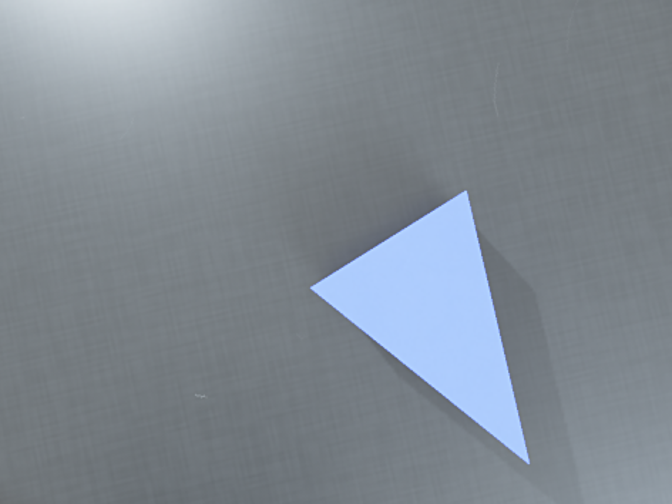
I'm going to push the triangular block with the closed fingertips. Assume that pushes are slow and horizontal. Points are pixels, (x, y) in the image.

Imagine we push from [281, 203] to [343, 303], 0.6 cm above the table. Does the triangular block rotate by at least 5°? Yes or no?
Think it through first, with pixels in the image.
In the image, it goes mostly down.
The center of mass is at [430, 308].
The push's line passes left of the center of mass.
Pushing down, left of the center of mass, turns it counterclockwise.
Answer: Yes
